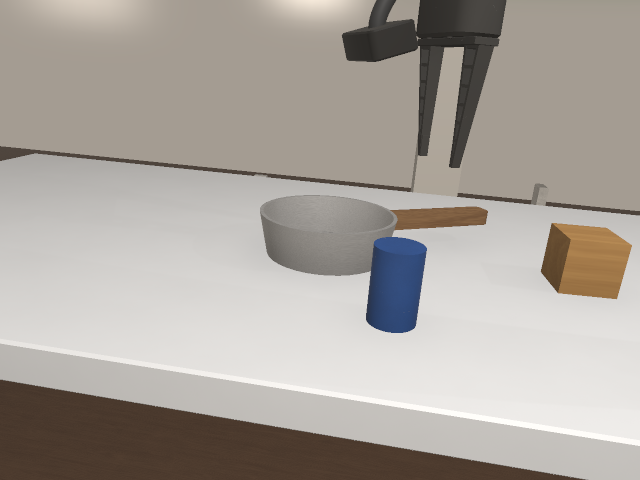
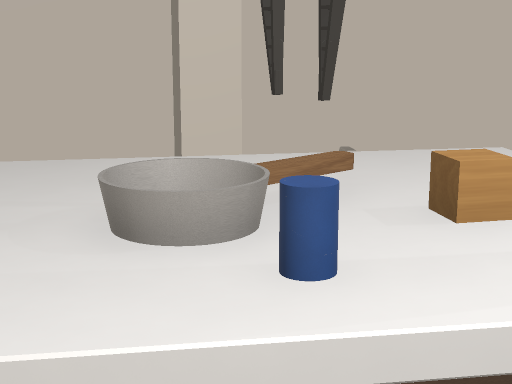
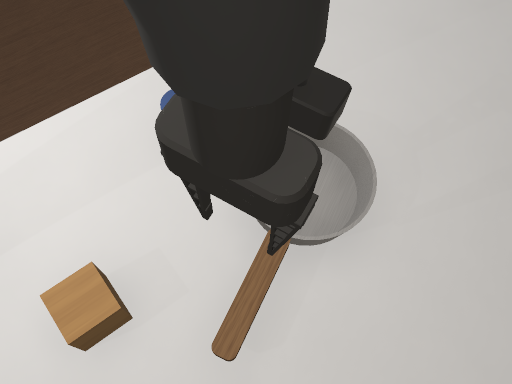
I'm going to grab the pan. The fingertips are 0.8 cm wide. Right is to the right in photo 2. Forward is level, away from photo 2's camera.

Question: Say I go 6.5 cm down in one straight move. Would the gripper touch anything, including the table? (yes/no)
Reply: yes
